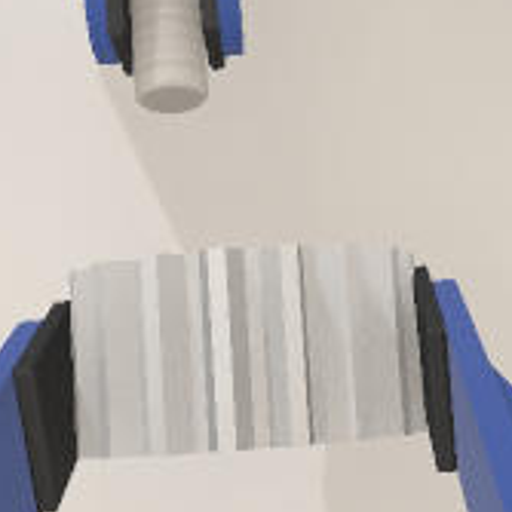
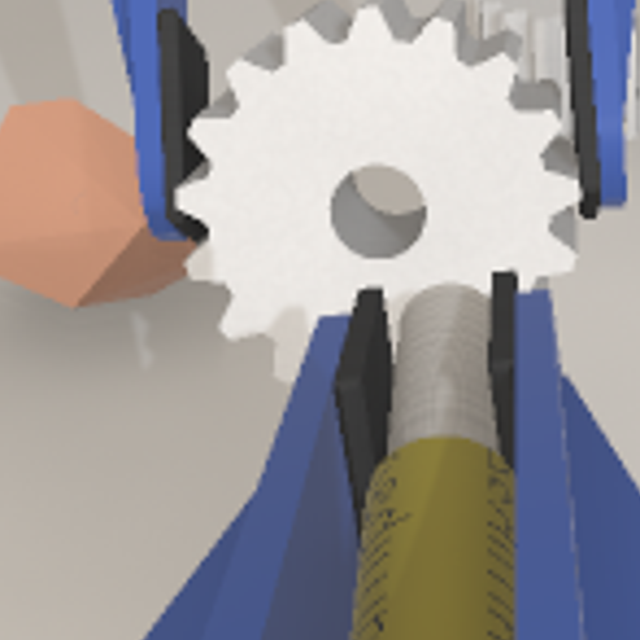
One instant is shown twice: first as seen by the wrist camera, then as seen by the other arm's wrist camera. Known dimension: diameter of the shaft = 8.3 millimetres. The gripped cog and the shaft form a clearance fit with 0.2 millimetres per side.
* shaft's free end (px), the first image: (172, 100)
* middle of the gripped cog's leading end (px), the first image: (243, 266)
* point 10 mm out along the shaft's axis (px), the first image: (176, 183)
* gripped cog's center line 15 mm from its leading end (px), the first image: (251, 407)
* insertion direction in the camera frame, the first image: [-0.10, -0.94, 0.31]
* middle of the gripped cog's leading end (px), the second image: (377, 212)
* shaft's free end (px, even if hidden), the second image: (450, 327)
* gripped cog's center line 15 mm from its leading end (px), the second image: (393, 178)
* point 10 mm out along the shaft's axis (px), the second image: (452, 273)
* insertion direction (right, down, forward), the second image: [0.02, 0.41, -0.91]
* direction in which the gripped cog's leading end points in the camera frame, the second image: [-0.02, 0.23, -0.97]
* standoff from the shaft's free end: 20.8 mm
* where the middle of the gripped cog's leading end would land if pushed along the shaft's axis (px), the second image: (364, 317)
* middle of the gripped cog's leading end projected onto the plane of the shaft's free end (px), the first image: (230, 89)

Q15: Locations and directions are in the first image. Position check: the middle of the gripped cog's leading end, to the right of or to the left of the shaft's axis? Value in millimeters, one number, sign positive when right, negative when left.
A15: 6.6

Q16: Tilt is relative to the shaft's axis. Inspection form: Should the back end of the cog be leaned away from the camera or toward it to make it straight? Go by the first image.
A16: The back end should be leaned 11.1° toward the camera.

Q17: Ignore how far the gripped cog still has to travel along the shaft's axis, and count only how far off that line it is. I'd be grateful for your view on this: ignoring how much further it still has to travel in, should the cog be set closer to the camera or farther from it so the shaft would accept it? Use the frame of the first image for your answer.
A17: farther
